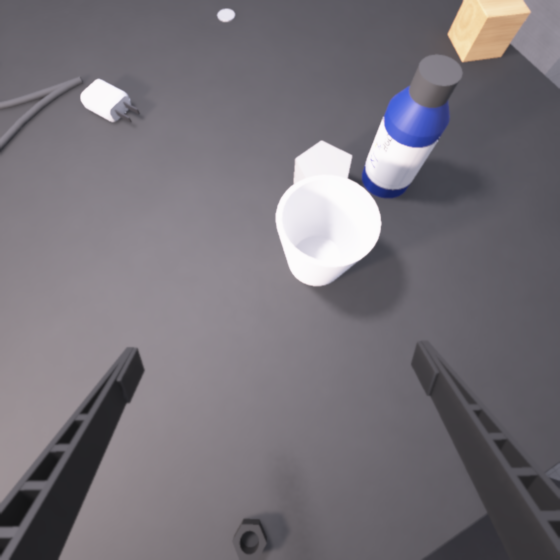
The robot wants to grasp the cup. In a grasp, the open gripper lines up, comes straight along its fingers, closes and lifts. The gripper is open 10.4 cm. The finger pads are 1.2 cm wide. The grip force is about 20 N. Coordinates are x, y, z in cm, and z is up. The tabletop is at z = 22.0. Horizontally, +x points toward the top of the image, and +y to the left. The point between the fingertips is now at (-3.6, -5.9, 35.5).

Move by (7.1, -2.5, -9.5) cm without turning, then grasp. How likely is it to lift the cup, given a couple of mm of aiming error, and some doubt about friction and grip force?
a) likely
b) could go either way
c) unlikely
c

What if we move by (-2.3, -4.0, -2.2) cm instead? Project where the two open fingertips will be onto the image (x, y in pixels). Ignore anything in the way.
(250, 420) and (494, 414)

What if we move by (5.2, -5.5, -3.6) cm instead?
(284, 267) and (474, 263)

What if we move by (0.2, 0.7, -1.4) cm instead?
(139, 356) and (382, 351)
